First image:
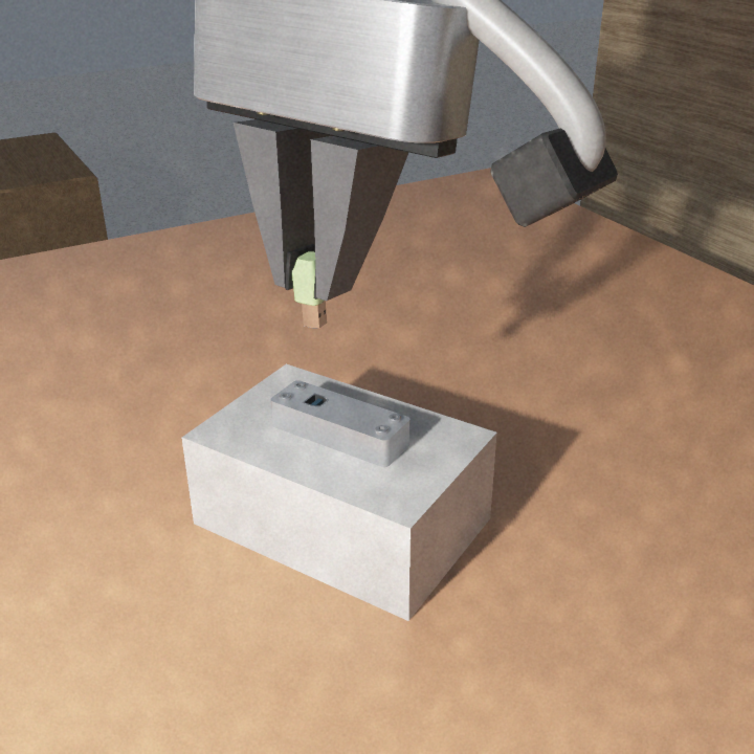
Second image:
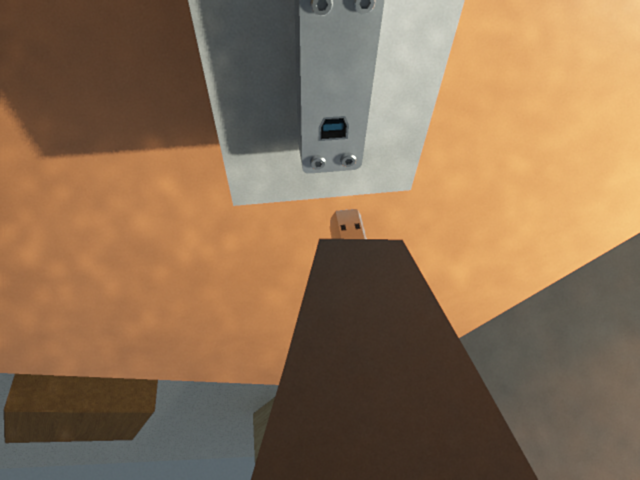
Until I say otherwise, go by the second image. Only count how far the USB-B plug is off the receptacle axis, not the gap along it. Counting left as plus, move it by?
-2.9 mm
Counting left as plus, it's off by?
2.9 mm
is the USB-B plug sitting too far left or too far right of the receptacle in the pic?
too far left
